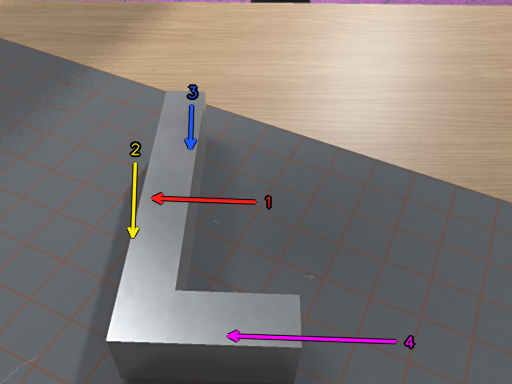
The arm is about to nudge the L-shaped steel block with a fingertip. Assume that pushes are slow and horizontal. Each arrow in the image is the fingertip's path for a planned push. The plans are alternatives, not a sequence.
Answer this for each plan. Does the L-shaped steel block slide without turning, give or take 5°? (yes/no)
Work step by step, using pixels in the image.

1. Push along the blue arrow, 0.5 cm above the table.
Center of mass: (183, 237)
Path: (191, 106) to (190, 147)
Looking along the push, its line passes 0.1 cm left of the center of mass.
That leaves almost no lever to turn it.
Answer: yes

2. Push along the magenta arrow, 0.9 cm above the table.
Center of mass: (183, 237)
Path: (395, 341) to (229, 335)
Looking along the push, its line passes 4.5 cm left of the center of mass.
Pushing on the left turns it clockwise.
Answer: no
